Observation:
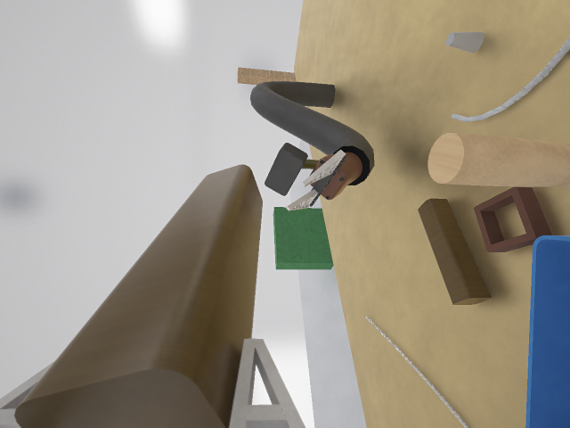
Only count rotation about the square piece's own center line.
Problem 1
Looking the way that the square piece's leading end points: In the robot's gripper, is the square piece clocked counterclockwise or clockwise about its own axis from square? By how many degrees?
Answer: 16° counterclockwise
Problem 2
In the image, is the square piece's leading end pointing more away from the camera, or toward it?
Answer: away
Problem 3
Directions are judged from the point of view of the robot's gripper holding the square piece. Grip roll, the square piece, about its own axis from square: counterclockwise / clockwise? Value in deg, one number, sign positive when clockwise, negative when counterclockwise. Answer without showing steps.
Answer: -16
